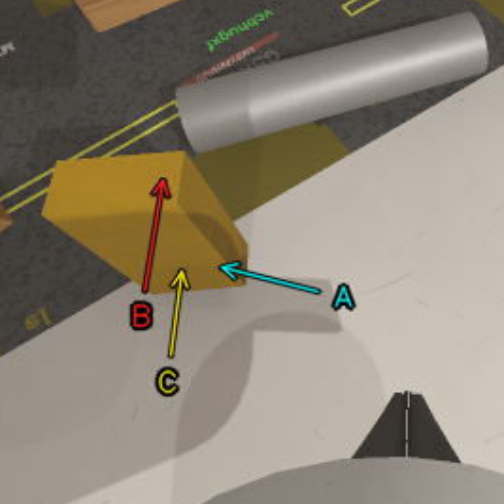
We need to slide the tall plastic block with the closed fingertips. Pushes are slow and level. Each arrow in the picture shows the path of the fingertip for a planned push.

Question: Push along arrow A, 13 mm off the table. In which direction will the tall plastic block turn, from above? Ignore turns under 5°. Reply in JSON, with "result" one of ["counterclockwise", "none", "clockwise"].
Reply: {"result": "none"}

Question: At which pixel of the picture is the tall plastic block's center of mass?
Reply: (165, 233)

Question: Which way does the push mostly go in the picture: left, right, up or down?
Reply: left

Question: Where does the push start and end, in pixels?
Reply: From (318, 291) to (222, 267)
